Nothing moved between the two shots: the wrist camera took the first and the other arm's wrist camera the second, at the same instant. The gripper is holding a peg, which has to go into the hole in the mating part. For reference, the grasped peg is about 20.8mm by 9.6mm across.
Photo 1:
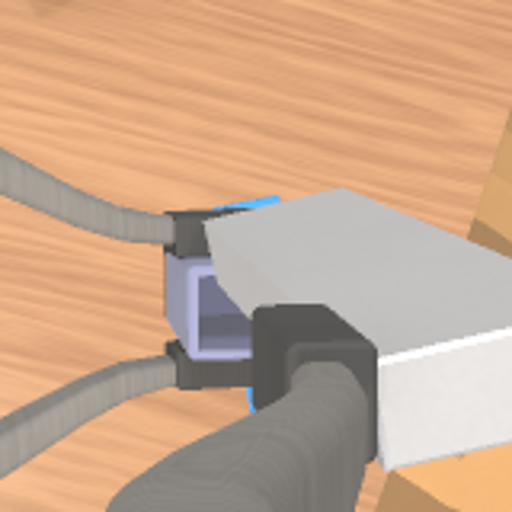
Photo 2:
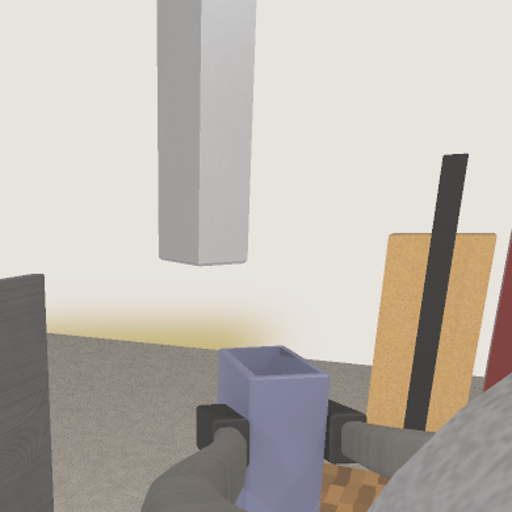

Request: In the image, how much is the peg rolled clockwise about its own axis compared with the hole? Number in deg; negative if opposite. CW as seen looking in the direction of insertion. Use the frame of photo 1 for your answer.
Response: -12
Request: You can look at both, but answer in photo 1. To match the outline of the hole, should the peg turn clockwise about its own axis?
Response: yes
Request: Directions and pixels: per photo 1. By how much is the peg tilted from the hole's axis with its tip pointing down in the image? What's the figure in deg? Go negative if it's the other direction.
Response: 0
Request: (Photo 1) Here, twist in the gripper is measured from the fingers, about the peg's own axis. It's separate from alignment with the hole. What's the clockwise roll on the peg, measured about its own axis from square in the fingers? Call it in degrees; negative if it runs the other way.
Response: -12
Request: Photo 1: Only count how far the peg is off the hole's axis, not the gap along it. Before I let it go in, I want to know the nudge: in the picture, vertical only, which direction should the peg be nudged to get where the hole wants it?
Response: Down
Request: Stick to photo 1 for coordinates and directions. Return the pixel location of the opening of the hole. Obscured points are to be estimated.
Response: (270, 311)
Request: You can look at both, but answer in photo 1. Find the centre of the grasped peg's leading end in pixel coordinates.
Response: (279, 235)
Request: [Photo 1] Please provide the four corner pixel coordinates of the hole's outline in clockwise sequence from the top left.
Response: (197, 276), (344, 272), (343, 347), (198, 351)
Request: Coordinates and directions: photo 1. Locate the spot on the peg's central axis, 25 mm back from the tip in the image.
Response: (315, 260)
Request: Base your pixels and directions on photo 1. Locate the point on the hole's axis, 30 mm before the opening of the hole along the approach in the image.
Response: (309, 350)
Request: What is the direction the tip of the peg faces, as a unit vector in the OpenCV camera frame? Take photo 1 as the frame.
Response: [0.03, -0.14, 0.99]
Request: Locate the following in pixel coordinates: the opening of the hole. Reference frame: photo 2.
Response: (269, 360)
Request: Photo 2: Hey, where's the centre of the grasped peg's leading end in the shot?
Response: (199, 261)
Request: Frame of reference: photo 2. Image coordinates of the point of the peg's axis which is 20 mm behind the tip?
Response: (201, 152)
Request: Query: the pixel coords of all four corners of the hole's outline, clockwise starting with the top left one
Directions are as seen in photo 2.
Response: (226, 349), (279, 346), (320, 372), (256, 375)
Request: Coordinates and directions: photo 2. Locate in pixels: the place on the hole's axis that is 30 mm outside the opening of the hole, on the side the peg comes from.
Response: (276, 212)
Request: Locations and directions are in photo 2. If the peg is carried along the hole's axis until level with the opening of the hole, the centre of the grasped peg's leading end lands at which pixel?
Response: (198, 366)
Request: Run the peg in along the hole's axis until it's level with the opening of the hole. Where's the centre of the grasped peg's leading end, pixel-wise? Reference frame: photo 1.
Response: (253, 217)
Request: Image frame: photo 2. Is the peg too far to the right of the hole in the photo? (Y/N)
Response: N
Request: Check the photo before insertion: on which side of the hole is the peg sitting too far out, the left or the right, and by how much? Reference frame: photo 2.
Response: The left, 14.4 mm
